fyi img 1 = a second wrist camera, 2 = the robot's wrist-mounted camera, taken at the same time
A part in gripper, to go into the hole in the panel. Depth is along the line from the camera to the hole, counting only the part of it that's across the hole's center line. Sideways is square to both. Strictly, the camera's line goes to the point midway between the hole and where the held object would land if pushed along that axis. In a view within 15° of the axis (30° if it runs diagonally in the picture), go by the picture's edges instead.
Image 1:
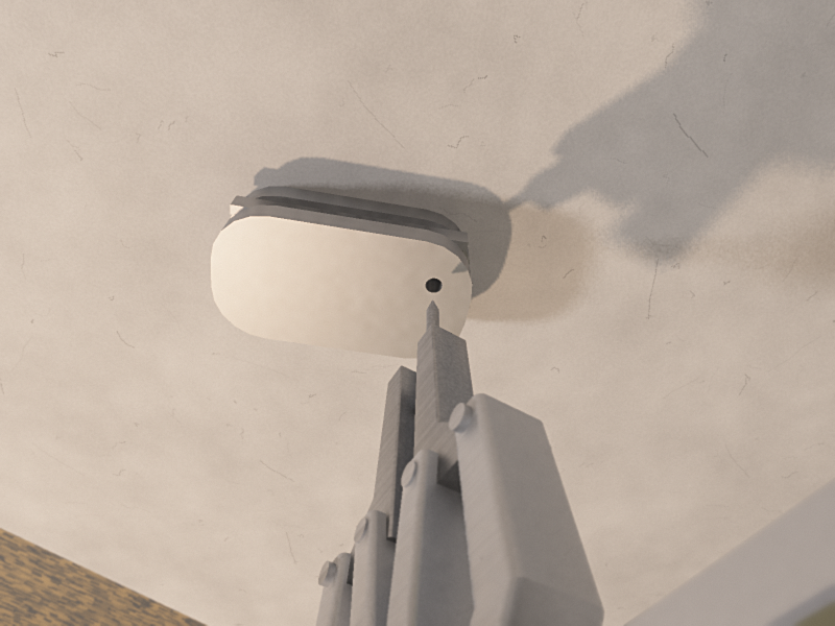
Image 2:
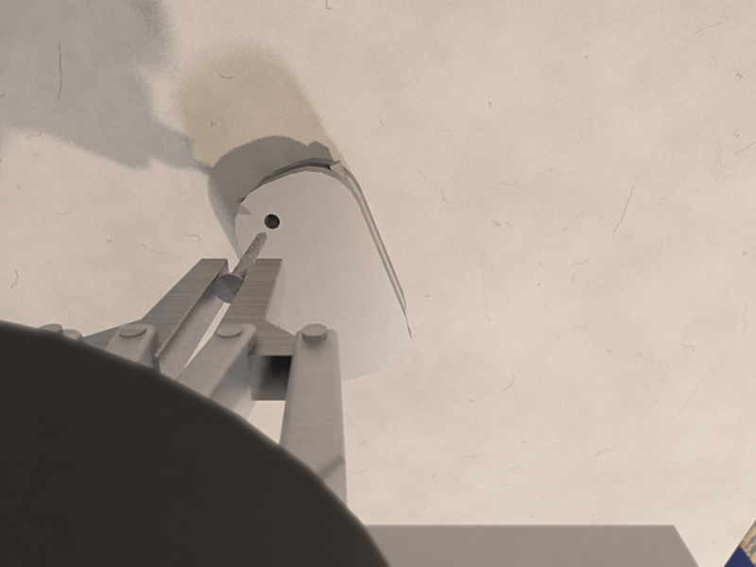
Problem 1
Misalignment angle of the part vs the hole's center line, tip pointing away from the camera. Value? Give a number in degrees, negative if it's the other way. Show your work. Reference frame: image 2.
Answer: If it were straight, the part would be seen about 22° from end-on
It's seen about 22° from end-on
Its rear end leans 22 - 22 = 0°
Answer: 0
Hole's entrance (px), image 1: (433, 285)
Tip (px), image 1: (432, 300)
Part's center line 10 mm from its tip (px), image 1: (432, 320)
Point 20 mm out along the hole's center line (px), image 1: (433, 323)
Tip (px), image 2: (265, 232)
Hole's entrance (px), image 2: (271, 221)
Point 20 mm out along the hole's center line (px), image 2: (259, 242)
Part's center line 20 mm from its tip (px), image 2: (250, 255)
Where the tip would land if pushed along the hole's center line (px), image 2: (270, 223)
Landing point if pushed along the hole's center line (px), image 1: (432, 283)
